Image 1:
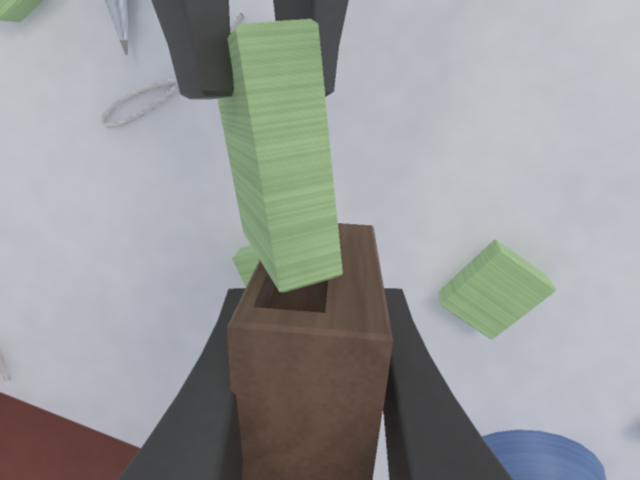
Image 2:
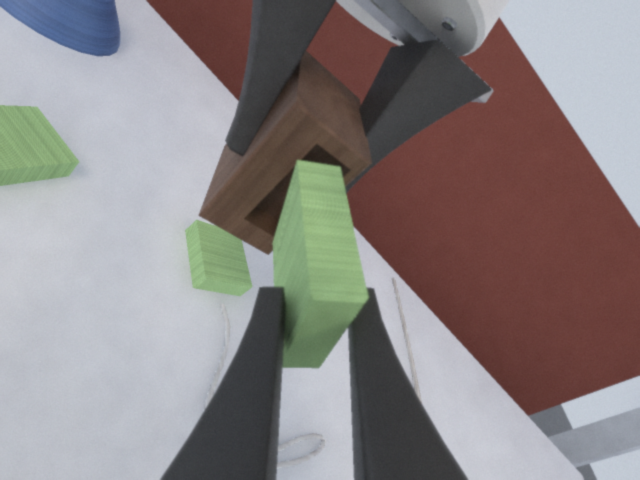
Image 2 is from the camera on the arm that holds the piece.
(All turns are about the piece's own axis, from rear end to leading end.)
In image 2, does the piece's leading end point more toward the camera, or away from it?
away

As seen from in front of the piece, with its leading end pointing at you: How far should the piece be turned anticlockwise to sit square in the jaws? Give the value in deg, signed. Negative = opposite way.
-15
